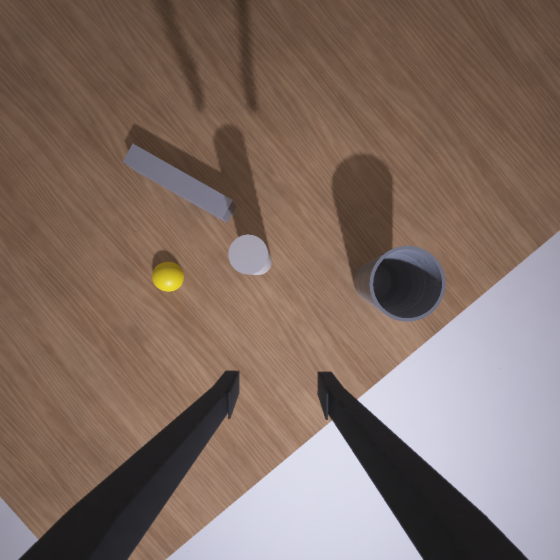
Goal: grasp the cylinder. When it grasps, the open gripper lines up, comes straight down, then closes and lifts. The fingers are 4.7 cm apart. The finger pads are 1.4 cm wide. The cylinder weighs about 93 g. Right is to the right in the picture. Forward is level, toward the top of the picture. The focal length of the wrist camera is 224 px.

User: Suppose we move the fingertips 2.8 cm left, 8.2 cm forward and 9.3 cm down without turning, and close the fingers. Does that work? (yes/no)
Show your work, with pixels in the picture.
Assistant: Open fingertips: [228, 257] and [274, 258]
Their height above the table: 7.8 cm
Way in: clear.
The fingers overlap it by 2.0 cm from their tips.
Width at the pads: 3.6 cm
Once gripped, the pads press on it head-on.
Weight: about 93 g
Center of mass: [254, 258], 0.2 cm horizontally from the middle of where it's gripped
The pads can hold that.
Answer: yes

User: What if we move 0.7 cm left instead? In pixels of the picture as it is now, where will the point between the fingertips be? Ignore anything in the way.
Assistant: [266, 382]

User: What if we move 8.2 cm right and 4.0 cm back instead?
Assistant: [413, 447]
